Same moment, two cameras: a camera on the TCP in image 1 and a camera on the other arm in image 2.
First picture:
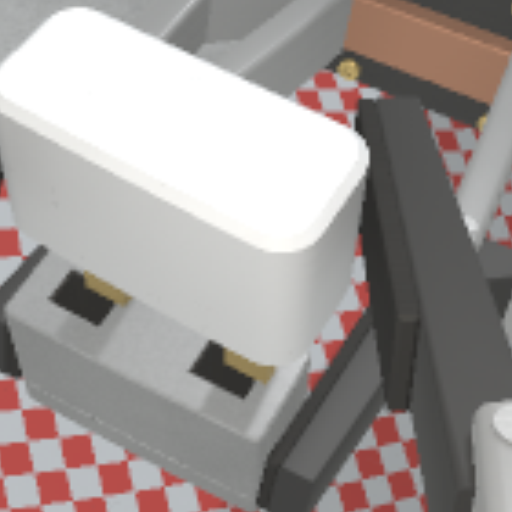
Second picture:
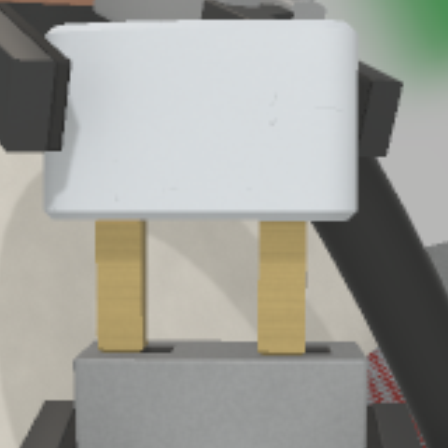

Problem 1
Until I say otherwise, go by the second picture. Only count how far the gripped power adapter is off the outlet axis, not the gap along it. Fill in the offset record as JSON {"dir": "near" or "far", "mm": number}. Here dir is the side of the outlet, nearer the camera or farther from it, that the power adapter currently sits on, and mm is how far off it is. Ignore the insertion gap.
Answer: {"dir": "near", "mm": 2.4}

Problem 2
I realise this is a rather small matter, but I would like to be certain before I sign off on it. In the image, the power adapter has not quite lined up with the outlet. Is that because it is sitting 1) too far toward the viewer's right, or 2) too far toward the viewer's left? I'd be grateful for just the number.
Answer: 2

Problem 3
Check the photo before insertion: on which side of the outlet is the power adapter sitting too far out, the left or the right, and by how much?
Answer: The left, 2.8 mm
